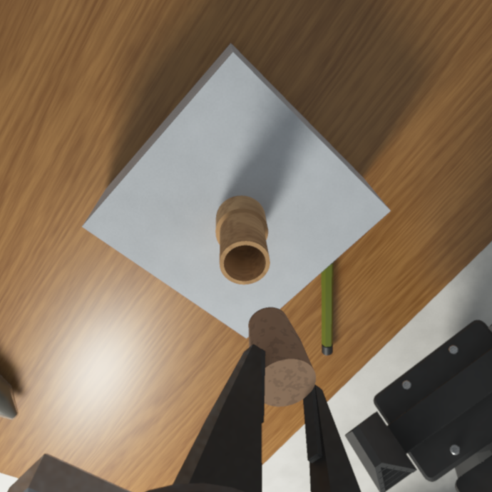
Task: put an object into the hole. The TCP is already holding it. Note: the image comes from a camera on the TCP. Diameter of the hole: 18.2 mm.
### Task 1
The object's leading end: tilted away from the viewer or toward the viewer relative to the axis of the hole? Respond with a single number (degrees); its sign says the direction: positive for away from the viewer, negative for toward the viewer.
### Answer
0.4
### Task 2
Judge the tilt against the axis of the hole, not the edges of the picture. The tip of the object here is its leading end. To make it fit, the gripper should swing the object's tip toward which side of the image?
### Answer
Right
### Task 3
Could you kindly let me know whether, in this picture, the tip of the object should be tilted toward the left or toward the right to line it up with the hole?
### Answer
The tip should be tilted toward the right.
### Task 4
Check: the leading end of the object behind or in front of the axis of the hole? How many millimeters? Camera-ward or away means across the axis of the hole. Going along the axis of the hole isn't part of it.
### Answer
In front, 1 mm
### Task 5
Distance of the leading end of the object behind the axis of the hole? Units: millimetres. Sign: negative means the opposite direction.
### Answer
-1
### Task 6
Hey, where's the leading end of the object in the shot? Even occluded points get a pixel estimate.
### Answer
(267, 323)
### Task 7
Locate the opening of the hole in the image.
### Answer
(244, 263)
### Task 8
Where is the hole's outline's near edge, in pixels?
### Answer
(242, 245)
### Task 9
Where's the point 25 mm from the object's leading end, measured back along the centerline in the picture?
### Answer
(283, 375)
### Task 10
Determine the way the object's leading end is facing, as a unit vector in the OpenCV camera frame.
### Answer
[-0.19, -0.45, 0.88]
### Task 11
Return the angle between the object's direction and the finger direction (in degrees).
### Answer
11.3 degrees
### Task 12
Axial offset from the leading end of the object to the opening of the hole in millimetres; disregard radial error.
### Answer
43 mm
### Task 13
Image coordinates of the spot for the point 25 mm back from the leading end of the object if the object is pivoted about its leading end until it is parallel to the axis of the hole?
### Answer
(275, 376)
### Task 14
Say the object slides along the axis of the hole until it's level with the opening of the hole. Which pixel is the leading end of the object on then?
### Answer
(258, 260)
